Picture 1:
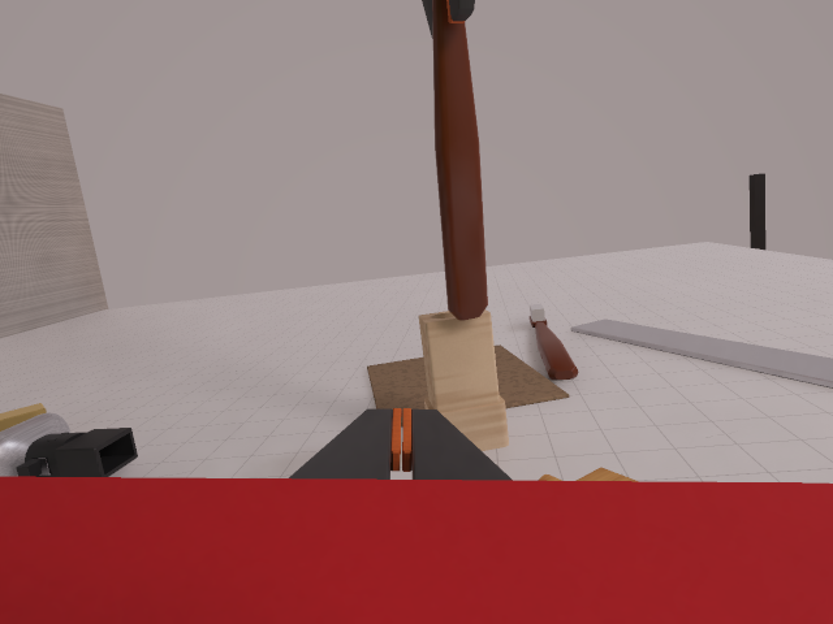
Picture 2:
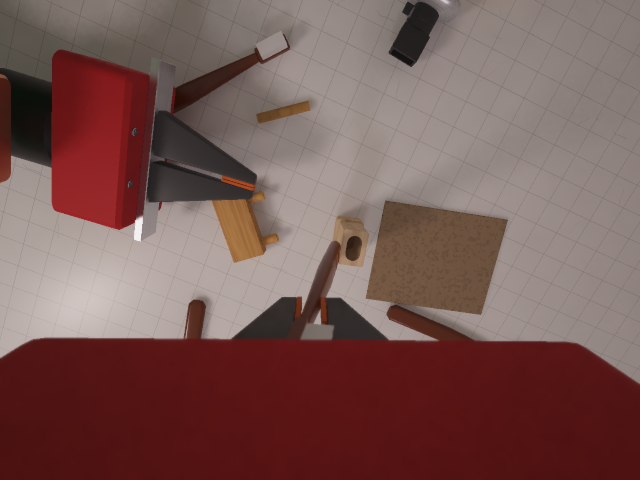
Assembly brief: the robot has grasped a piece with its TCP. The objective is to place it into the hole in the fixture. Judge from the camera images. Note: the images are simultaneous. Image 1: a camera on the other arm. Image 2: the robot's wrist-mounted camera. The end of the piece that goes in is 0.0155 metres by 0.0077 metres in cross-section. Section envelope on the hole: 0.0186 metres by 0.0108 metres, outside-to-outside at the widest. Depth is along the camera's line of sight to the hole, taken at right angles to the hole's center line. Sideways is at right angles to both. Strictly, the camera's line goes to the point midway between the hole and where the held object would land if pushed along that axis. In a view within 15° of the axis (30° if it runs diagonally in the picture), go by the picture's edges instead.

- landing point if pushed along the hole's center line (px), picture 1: x=468, y=318
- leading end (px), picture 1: x=468, y=317
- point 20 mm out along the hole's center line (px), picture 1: x=447, y=264
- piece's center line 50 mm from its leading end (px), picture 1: x=459, y=180
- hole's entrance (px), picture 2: x=353, y=248
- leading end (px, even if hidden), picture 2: x=335, y=250
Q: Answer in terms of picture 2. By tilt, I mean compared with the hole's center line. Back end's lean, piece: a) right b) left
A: b
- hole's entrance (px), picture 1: x=453, y=314
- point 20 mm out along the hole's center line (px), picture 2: x=357, y=255
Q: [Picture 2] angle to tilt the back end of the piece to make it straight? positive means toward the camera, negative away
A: -5°
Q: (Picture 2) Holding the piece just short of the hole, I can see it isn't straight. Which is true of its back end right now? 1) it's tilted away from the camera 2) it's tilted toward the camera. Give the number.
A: 2
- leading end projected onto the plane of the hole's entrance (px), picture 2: x=335, y=250
